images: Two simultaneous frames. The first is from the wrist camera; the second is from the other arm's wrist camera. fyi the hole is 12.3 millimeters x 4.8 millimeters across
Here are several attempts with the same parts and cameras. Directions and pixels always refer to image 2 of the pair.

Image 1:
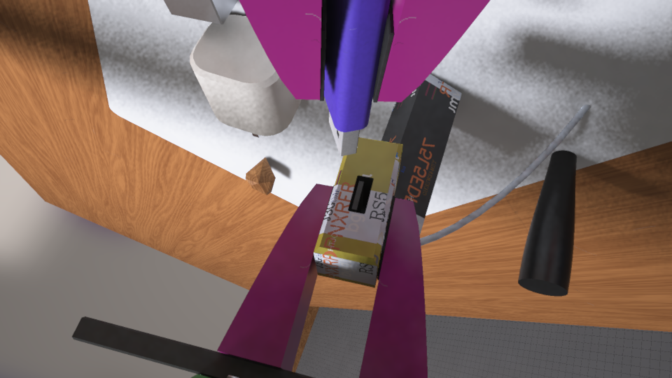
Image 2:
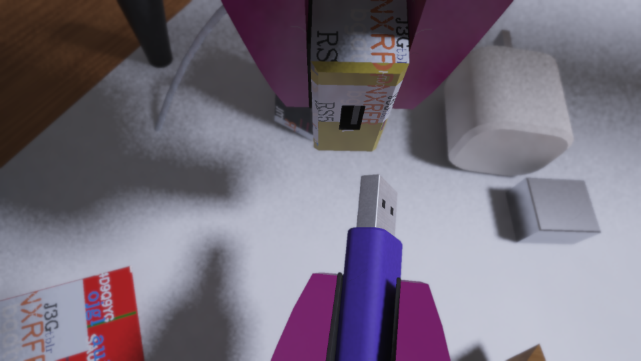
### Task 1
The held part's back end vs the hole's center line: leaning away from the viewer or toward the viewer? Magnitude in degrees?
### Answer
toward, 4°
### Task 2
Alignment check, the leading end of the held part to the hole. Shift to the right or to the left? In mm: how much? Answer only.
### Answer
left, 6 mm

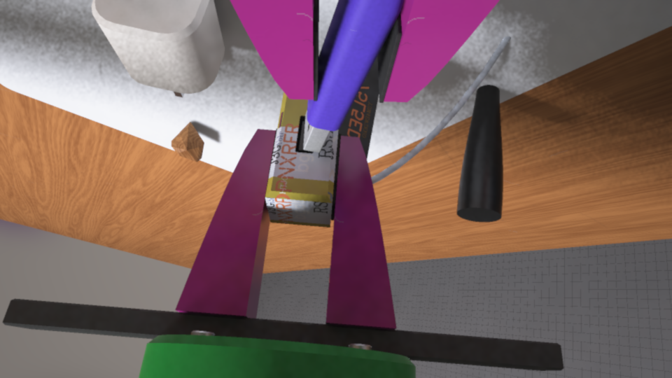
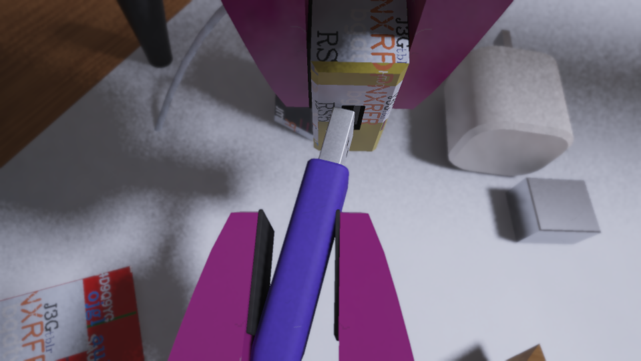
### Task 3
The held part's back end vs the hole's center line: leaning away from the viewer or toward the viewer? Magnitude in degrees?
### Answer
toward, 2°
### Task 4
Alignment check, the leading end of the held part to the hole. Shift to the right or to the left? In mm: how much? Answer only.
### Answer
right, 2 mm
